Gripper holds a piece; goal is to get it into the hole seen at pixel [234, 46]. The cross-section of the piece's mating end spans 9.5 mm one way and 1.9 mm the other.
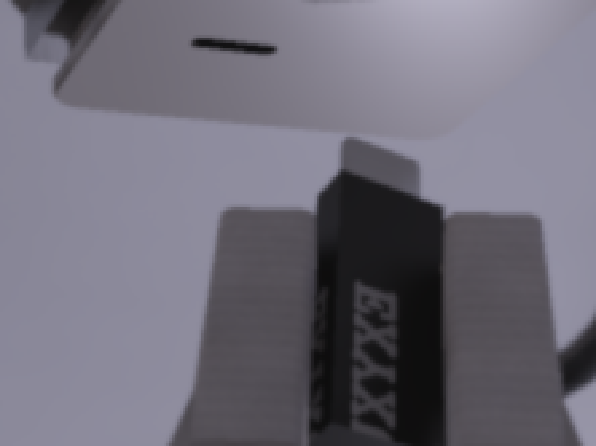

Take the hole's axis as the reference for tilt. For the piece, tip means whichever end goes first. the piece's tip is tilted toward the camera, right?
no

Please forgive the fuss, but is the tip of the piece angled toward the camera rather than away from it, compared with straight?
No

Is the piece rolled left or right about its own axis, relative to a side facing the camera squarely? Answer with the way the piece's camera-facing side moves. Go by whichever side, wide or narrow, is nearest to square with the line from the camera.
right

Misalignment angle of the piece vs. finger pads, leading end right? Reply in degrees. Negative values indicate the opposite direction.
0

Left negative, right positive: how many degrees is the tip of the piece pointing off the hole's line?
8°

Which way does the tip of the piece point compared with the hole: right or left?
Right

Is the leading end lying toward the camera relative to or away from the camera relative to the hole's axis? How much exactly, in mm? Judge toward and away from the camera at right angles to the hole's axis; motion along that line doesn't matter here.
away, 6.8 mm

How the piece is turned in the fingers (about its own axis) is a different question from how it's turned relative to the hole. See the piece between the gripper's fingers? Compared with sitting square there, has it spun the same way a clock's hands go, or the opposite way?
It has spun the same way as a clock's hands, by 29°.

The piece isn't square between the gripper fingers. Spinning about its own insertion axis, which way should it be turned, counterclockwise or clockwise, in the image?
counterclockwise
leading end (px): [380, 153]
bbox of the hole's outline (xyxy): [187, 36, 280, 56]
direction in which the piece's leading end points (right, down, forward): [0.04, -0.70, 0.71]
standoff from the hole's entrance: 11.5 mm
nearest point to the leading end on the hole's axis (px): [245, 145]
